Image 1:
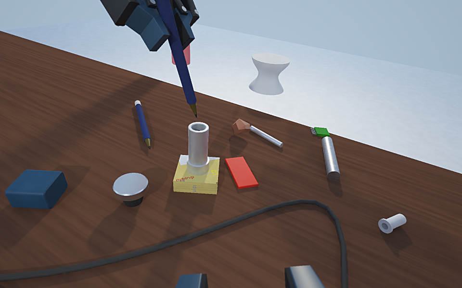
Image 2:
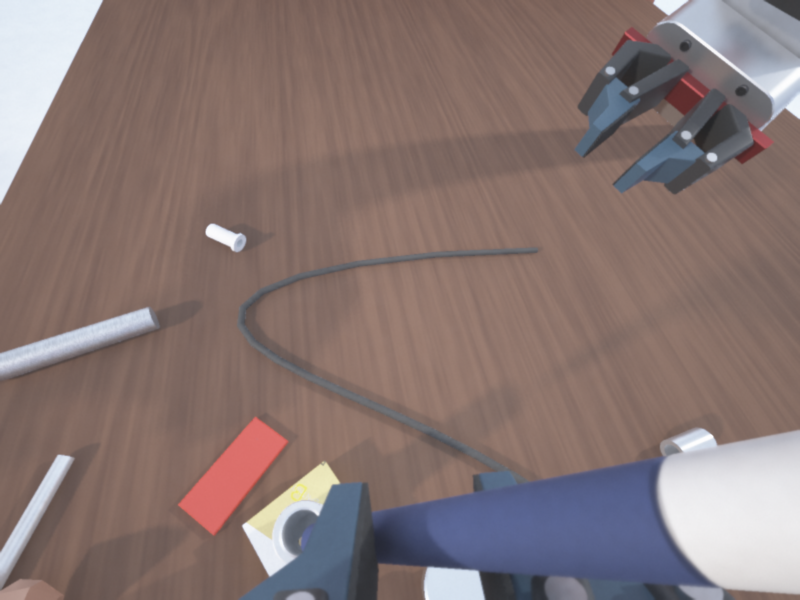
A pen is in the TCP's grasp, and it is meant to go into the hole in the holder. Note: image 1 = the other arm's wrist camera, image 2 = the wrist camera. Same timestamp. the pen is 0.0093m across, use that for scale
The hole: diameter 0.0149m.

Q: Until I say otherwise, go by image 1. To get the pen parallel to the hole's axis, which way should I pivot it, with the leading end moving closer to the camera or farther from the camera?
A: closer

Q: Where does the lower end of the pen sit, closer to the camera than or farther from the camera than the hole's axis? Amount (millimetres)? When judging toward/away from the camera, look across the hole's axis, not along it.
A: farther, 2 mm

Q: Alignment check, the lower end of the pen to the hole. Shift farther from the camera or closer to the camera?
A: closer

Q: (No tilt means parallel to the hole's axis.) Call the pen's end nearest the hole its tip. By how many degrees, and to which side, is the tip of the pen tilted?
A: 12° to the right

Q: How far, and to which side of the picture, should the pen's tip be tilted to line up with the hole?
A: 12° to the left
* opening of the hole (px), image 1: (198, 126)
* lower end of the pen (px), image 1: (196, 117)
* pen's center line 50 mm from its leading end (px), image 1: (184, 75)
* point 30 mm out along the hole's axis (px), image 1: (198, 100)
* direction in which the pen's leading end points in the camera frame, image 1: [0.11, 0.66, 0.75]
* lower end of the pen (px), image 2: (299, 541)
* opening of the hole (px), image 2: (302, 531)
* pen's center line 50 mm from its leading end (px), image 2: (348, 538)
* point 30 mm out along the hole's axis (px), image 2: (293, 530)
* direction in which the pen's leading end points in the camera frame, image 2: [-0.45, 0.50, 0.74]
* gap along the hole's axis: 10 mm
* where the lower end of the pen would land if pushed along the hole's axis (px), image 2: (301, 541)
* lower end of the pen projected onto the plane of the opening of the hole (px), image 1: (196, 125)
